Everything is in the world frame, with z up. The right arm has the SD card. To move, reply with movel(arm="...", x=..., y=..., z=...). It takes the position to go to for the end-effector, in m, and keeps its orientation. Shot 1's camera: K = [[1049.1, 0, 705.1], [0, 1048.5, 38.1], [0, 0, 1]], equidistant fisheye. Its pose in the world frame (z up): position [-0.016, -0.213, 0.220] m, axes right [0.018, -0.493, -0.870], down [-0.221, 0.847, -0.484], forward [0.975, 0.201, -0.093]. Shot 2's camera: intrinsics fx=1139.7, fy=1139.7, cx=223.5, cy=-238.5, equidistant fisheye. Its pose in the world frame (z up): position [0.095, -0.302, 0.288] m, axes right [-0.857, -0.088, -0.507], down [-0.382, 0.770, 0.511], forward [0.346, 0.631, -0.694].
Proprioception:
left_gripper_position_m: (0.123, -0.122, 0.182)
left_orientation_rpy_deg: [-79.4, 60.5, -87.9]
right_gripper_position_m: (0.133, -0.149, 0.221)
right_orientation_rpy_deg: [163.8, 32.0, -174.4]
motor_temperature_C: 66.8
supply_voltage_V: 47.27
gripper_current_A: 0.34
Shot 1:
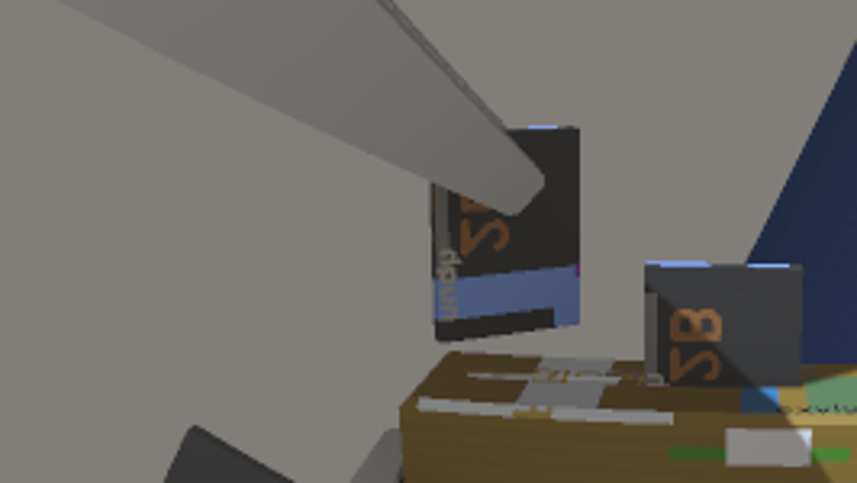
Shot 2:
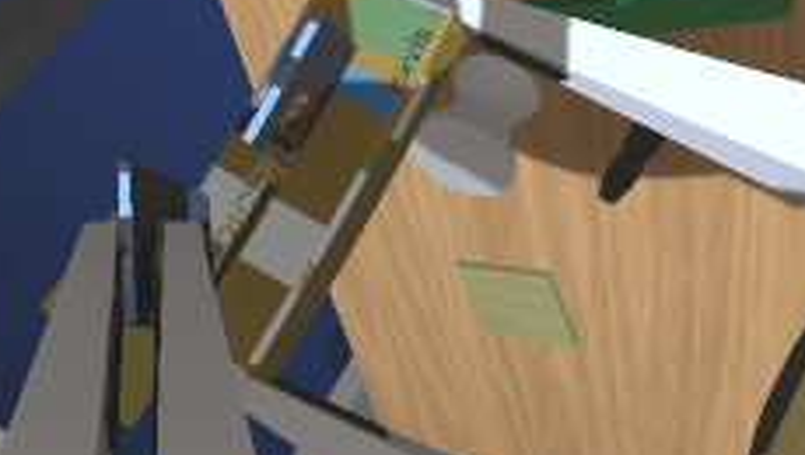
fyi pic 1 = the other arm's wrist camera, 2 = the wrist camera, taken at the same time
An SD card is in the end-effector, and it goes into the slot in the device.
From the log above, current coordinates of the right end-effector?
(0.133, -0.149, 0.221)
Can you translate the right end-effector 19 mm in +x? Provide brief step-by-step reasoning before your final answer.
Now at (0.133, -0.149, 0.221)
Move by (0.019, 0.000, 0.000)
x: 0.133 + 0.019 = 0.152
y: -0.149 + 0.000 = -0.149
z: 0.221 + 0.000 = 0.221
=> movel(arm="right", x=0.152, y=-0.149, z=0.221)
